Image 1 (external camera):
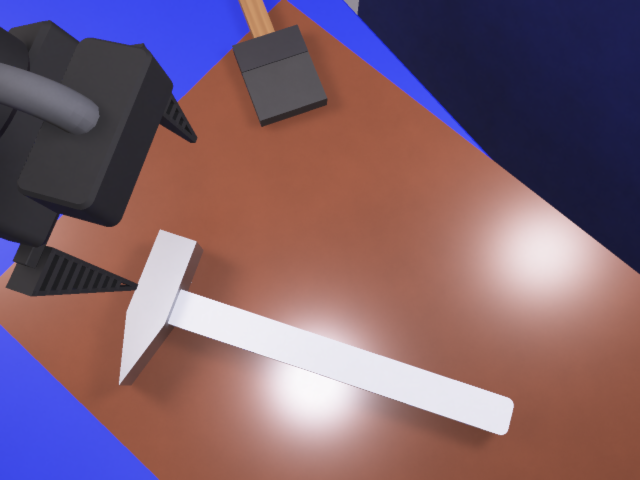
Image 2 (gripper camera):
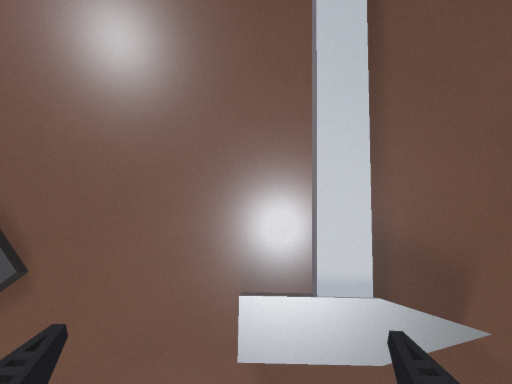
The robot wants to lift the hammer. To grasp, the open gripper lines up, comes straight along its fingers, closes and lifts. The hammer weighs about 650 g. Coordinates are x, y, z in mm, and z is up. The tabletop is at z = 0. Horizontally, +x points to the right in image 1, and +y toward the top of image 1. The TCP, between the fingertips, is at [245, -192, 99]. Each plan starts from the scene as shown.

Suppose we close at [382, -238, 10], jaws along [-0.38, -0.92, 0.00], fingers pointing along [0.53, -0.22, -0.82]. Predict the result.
A finger hits the hammer on the way in.

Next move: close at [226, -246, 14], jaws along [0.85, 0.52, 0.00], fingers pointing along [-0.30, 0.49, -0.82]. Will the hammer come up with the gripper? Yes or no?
No

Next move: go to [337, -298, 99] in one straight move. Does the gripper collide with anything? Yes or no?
No
